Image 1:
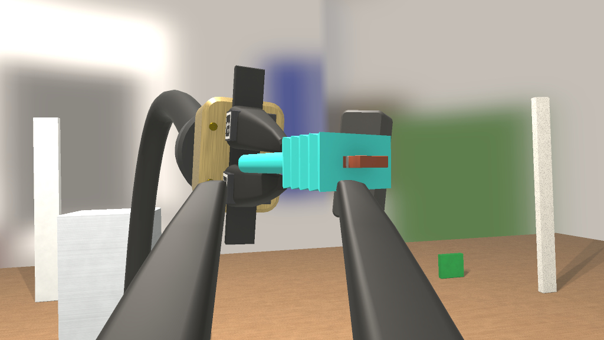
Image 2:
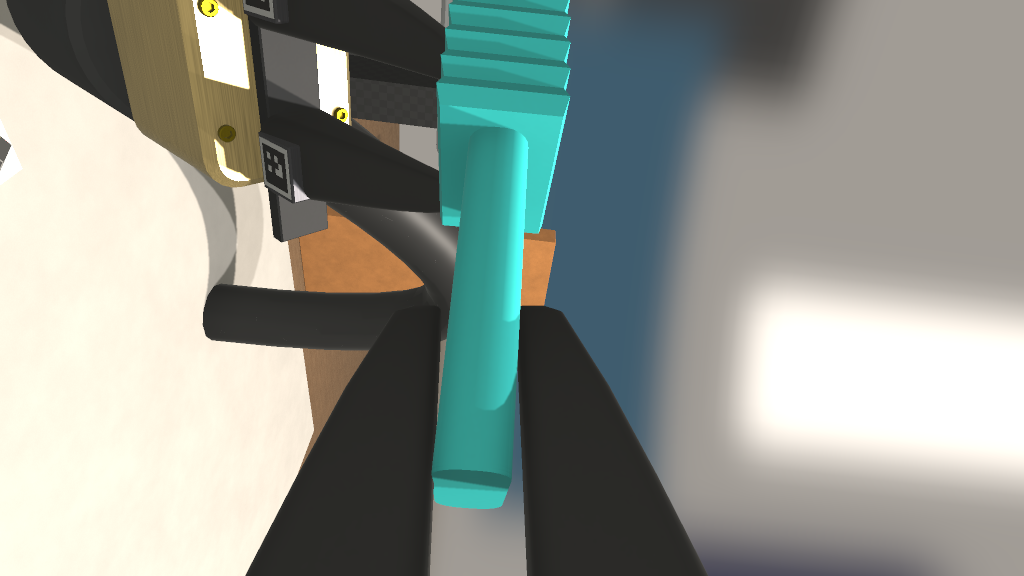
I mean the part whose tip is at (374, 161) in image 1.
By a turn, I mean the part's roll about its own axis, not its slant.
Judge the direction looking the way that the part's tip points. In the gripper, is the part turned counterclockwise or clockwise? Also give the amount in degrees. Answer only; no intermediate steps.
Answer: clockwise, 2°
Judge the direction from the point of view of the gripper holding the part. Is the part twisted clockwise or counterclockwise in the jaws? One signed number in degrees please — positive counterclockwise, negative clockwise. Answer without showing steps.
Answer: -2
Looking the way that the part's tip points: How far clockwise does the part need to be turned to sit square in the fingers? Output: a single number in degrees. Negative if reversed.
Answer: -2
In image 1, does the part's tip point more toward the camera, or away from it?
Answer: toward
